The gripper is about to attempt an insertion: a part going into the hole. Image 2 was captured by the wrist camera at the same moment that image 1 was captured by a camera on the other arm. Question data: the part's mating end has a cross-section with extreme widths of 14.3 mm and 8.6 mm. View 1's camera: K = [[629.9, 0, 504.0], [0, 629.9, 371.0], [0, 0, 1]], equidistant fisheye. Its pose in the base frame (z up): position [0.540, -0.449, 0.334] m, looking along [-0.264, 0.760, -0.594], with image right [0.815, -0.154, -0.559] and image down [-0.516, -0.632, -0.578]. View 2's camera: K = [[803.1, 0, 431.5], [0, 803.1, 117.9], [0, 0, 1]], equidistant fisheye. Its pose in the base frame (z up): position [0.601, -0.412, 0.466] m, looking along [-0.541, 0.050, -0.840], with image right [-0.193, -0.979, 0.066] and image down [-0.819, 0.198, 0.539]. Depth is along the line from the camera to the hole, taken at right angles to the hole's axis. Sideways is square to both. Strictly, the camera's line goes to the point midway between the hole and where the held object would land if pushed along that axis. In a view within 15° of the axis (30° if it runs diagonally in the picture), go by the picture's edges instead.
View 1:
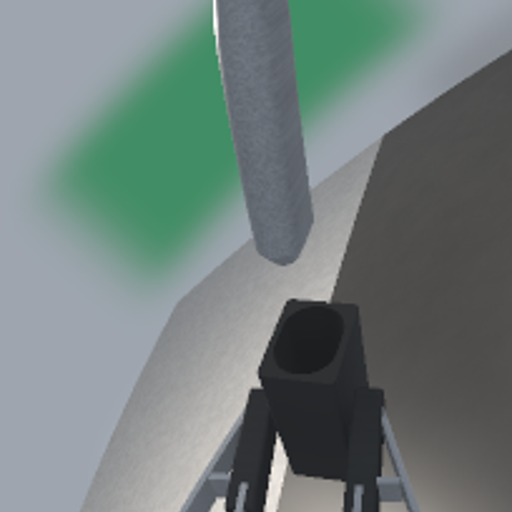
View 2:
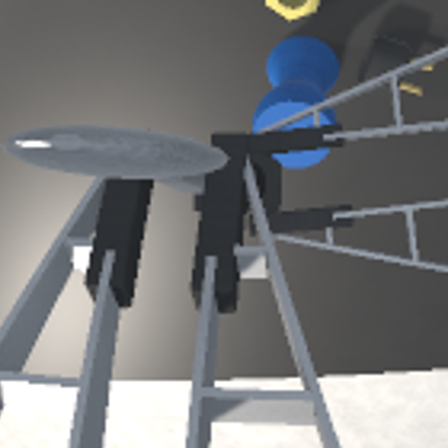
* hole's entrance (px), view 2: (232, 183)

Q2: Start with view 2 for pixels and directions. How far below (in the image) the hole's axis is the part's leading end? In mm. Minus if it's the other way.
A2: -0.6
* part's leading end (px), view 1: (288, 249)

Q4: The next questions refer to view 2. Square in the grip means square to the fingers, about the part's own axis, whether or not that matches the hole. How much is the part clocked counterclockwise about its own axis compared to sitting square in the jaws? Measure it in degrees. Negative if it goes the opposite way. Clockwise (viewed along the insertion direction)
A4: 0
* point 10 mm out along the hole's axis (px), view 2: (227, 182)

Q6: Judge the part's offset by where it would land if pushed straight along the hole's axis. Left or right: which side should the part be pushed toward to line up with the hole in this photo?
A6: left

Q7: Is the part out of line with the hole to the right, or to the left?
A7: right
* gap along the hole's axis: 25.8 mm
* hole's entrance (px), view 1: (309, 338)
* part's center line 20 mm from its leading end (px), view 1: (271, 153)
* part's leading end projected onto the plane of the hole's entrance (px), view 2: (240, 181)
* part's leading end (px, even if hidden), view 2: (228, 178)
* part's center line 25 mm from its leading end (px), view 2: (213, 175)
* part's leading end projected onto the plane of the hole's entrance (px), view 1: (308, 347)
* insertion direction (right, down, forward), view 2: [-0.12, 0.10, 0.99]
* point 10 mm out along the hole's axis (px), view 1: (301, 304)
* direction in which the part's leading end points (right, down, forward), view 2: [-0.12, 0.10, 0.99]
